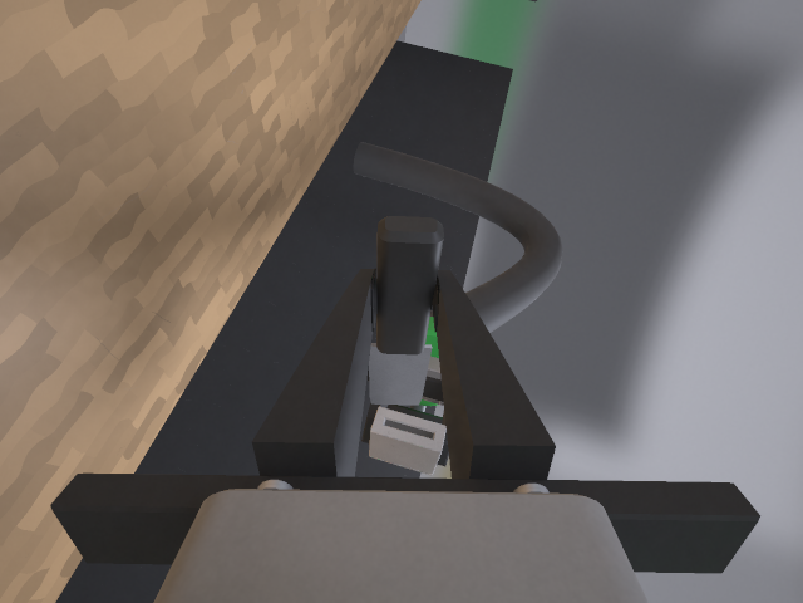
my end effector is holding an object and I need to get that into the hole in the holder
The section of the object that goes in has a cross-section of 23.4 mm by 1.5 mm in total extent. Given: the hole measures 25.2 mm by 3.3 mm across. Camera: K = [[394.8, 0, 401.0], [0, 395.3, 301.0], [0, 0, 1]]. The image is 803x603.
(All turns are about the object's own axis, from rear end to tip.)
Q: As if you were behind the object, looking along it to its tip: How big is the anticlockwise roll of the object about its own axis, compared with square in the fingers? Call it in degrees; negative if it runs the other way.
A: 0.6

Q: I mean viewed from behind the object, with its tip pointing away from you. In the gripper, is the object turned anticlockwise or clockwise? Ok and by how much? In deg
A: Anticlockwise, 0.6°
